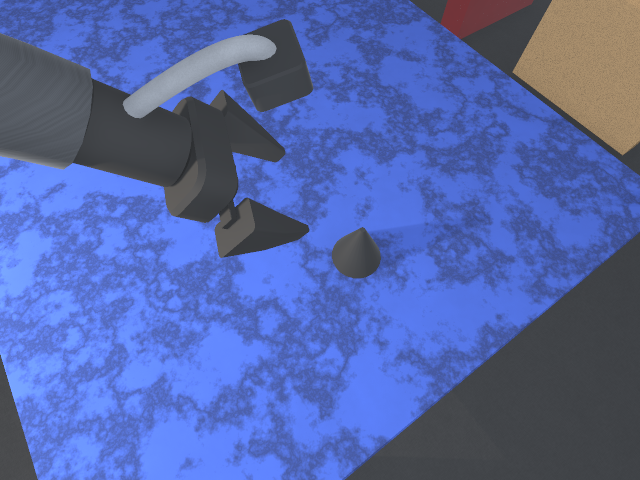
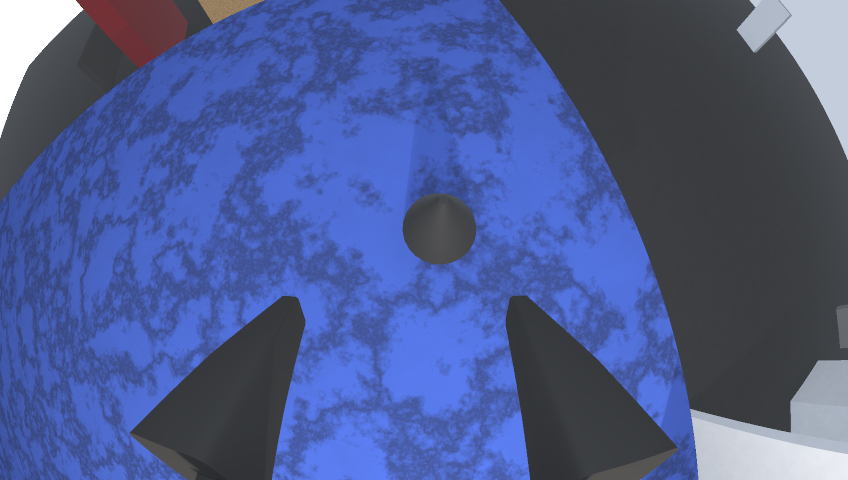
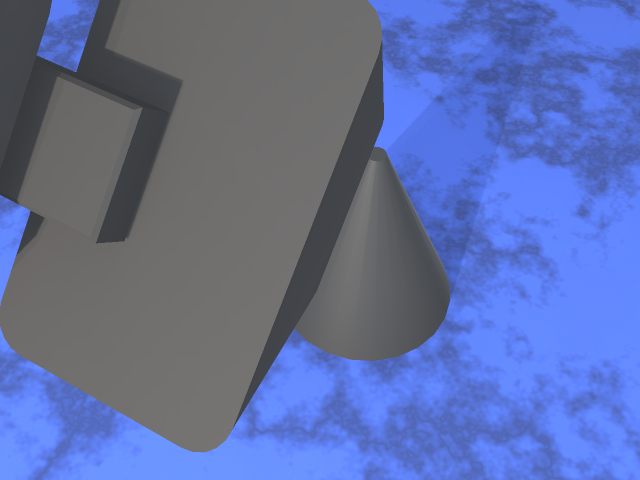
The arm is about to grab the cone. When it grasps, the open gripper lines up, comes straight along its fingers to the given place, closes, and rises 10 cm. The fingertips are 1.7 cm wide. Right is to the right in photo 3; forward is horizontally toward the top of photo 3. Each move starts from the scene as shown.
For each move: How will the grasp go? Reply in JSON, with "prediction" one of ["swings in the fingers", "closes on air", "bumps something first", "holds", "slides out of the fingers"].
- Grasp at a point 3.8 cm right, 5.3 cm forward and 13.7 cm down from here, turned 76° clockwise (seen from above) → {"prediction": "slides out of the fingers"}
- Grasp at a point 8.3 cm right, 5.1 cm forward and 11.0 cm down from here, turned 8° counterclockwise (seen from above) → {"prediction": "holds"}
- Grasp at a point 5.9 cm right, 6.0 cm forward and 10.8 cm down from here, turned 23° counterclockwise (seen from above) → {"prediction": "holds"}
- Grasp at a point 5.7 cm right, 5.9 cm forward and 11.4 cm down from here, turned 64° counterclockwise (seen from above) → {"prediction": "holds"}
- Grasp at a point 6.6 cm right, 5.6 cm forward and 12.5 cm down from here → {"prediction": "holds"}
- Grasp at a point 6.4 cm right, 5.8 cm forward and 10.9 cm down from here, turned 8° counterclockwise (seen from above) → {"prediction": "holds"}
